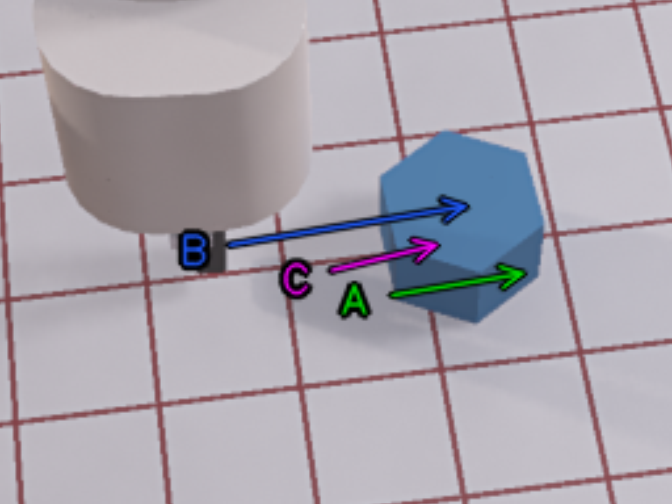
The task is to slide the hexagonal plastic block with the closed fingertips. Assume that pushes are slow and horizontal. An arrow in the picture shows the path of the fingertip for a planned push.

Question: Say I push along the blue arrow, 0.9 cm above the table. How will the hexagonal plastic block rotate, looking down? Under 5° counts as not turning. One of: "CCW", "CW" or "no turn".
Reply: CW
